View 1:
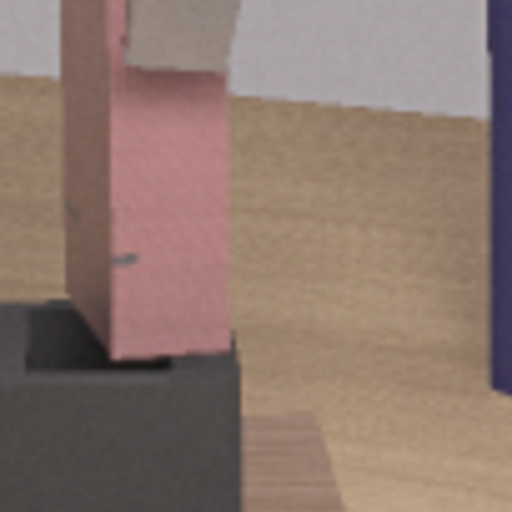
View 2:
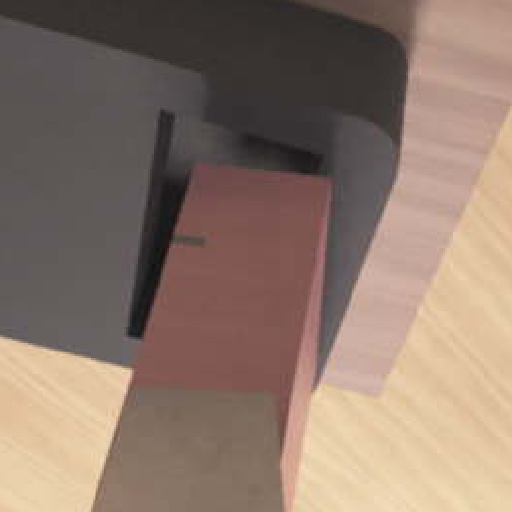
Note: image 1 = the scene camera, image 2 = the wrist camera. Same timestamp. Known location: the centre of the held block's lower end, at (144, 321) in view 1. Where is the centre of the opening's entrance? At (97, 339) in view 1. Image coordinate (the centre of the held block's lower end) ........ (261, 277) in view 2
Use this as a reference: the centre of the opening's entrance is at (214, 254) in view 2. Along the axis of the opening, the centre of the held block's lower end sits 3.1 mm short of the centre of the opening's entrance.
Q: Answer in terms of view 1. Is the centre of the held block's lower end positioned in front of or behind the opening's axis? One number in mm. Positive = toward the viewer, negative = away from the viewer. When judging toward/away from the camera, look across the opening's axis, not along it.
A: -0.6
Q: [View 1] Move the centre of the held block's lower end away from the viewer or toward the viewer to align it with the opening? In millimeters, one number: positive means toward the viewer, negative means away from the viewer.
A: +0.6
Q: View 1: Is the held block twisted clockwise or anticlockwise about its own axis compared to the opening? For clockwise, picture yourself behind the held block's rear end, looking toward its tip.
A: Anticlockwise
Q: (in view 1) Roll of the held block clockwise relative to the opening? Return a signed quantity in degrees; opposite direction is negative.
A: -11
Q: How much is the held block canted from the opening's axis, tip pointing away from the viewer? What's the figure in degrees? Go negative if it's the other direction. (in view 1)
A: +3
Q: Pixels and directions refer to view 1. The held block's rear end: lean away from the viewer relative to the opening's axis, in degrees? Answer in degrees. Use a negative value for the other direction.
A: -3
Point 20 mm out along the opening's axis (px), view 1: (96, 232)
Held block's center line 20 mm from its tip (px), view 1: (143, 215)
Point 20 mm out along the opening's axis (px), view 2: (194, 332)
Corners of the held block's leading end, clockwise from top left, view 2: (196, 161), (331, 177), (315, 371), (205, 357)
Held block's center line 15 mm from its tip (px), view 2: (247, 339)
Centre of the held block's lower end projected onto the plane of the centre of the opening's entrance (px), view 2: (264, 265)
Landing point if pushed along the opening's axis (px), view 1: (145, 337)
